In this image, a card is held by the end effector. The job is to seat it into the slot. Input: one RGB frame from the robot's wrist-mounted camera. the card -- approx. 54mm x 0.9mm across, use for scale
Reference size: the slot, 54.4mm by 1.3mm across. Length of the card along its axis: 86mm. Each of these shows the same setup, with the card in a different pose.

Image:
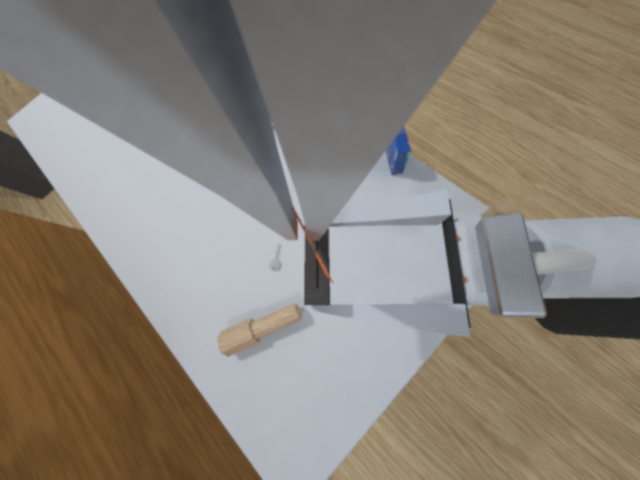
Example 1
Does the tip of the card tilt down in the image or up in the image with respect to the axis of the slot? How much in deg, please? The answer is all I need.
2 degrees up

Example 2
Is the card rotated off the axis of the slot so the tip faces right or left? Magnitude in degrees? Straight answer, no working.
2 degrees right

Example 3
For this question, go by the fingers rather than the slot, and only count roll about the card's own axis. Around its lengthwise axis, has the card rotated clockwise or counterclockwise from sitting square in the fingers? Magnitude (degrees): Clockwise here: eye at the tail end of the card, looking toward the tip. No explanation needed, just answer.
27 degrees counterclockwise

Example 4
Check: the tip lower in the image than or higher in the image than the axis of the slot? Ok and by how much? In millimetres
0.1 mm lower
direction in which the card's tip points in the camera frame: [0.08, 0.23, 0.97]

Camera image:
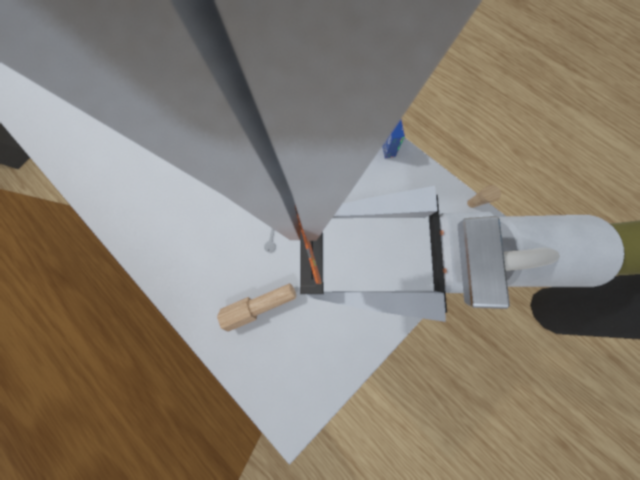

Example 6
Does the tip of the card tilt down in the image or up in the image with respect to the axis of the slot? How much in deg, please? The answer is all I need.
3 degrees down

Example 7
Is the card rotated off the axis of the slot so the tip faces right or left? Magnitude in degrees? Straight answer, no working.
0 degrees

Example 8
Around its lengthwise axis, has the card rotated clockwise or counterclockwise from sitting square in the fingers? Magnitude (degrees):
16 degrees counterclockwise

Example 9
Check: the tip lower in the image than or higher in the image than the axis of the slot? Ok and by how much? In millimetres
3.6 mm lower
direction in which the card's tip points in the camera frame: [0.02, 0.20, 0.98]

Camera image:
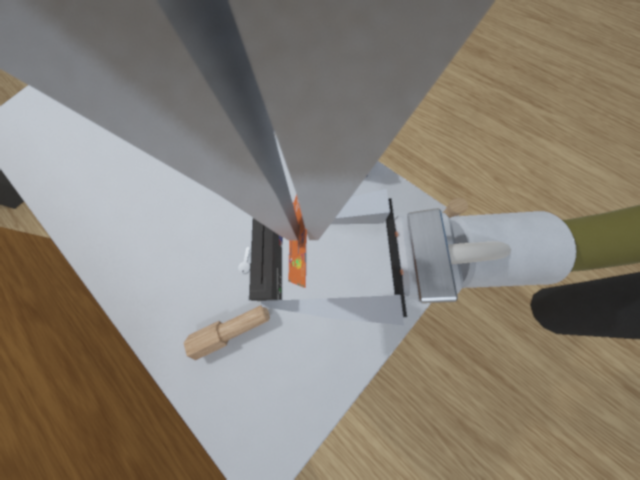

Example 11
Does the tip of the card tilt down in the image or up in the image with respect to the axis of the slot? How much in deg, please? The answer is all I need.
7 degrees up

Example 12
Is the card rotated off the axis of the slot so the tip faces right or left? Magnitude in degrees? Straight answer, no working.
13 degrees left

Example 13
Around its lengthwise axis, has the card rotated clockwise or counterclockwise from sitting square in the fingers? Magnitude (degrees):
1 degree clockwise

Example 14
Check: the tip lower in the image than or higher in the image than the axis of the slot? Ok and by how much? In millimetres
0.3 mm higher
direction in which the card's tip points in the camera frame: [-0.21, 0.15, 0.97]

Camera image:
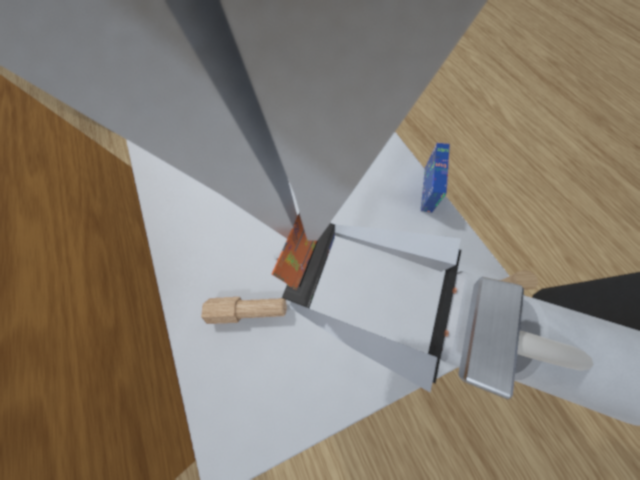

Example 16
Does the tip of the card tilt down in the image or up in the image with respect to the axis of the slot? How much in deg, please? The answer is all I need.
2 degrees up

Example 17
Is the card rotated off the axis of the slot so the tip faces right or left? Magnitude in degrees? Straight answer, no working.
1 degree left

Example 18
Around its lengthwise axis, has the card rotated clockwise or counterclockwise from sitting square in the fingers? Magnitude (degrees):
22 degrees clockwise

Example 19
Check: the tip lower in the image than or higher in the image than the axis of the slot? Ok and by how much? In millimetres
3.2 mm lower
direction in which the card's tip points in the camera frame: [0.02, 0.28, 0.96]

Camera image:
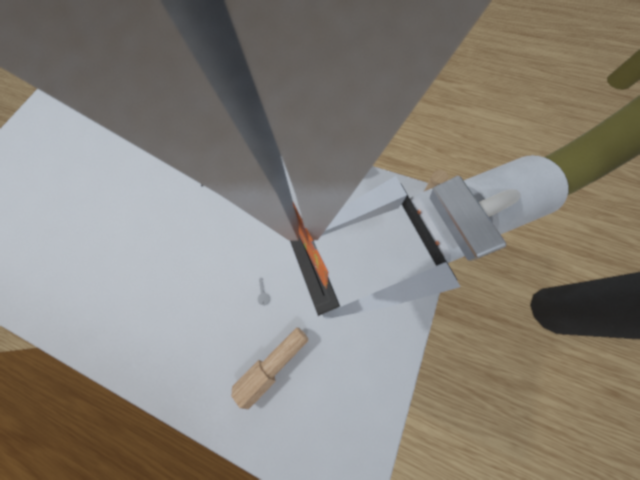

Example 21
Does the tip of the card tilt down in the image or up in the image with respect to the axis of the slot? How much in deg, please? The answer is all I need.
3 degrees up

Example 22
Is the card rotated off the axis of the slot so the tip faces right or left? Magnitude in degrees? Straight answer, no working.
1 degree right

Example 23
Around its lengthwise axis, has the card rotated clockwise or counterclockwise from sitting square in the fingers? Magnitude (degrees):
26 degrees counterclockwise

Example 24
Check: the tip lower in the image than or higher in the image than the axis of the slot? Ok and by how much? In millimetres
2.3 mm higher
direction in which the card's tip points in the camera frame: [0.02, 0.28, 0.96]

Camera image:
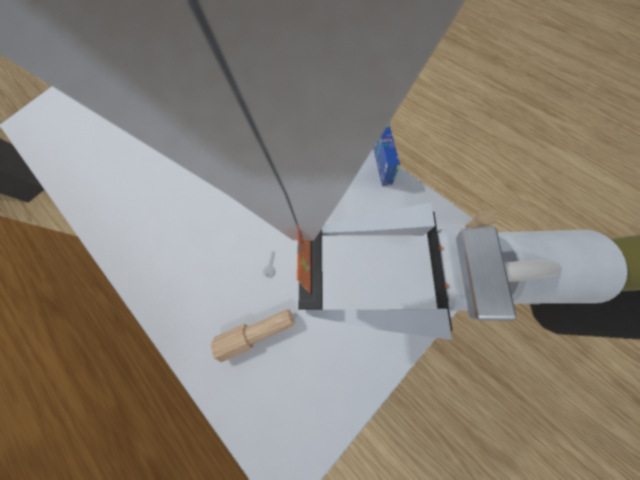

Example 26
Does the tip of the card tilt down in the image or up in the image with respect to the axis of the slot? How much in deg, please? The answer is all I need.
0 degrees

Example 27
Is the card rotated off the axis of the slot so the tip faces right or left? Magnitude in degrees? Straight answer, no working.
0 degrees

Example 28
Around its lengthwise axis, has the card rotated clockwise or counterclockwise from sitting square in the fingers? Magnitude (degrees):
0 degrees

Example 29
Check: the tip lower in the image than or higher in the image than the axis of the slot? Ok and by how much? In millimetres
0.0 mm
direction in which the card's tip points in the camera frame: [0.02, 0.28, 0.96]

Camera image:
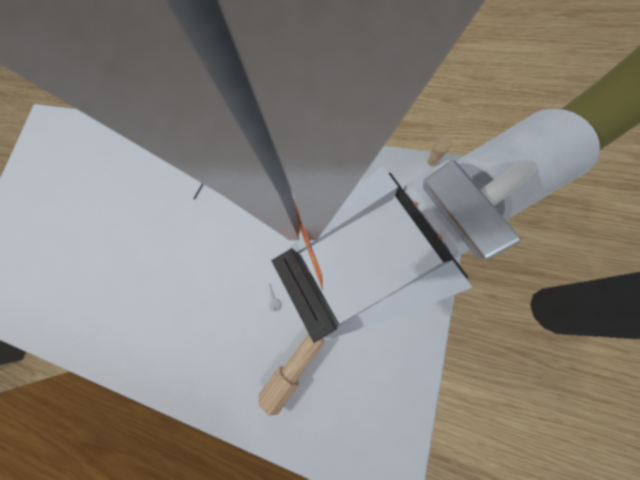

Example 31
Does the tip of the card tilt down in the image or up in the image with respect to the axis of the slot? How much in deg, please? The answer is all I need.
3 degrees down

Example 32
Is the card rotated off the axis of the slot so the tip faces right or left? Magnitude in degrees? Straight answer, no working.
6 degrees left

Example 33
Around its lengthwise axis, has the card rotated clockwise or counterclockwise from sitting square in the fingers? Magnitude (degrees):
20 degrees counterclockwise

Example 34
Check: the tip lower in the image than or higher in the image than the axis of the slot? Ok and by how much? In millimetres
24.1 mm higher
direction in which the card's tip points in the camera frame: [0.02, 0.28, 0.96]
